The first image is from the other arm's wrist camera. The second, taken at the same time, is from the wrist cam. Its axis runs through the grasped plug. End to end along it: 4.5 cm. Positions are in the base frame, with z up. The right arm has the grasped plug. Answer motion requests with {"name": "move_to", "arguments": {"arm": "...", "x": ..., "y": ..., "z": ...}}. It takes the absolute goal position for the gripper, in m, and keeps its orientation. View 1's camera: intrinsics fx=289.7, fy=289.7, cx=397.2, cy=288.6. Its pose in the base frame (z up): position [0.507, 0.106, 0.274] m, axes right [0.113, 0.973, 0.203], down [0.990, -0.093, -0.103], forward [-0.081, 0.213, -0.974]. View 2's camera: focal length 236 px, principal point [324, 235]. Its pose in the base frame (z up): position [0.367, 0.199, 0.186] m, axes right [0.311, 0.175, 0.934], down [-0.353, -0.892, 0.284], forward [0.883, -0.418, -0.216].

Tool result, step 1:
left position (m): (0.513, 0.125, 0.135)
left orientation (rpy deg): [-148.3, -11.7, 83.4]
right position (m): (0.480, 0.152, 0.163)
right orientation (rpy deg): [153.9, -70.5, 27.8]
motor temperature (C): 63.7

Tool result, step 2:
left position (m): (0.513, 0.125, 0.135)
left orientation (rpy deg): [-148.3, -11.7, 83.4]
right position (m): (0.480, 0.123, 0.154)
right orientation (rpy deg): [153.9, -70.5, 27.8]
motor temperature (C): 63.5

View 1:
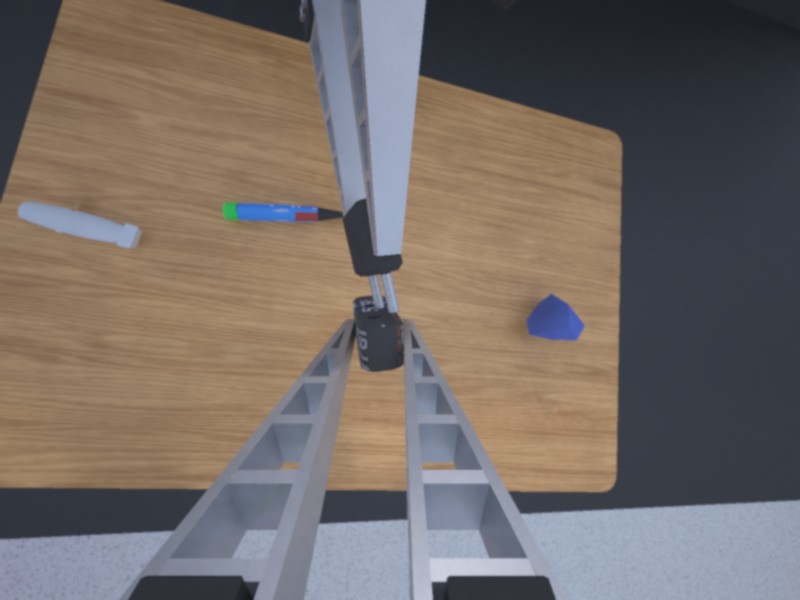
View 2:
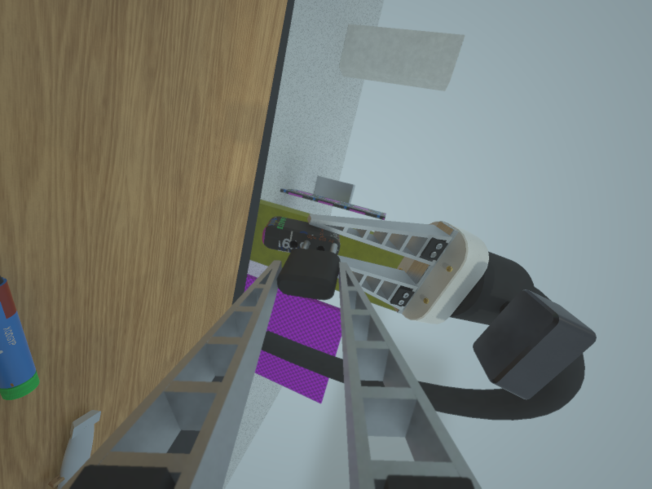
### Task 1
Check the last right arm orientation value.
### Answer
[153.9, -70.5, 27.8]
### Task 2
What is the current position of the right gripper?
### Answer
(0.480, 0.123, 0.154)
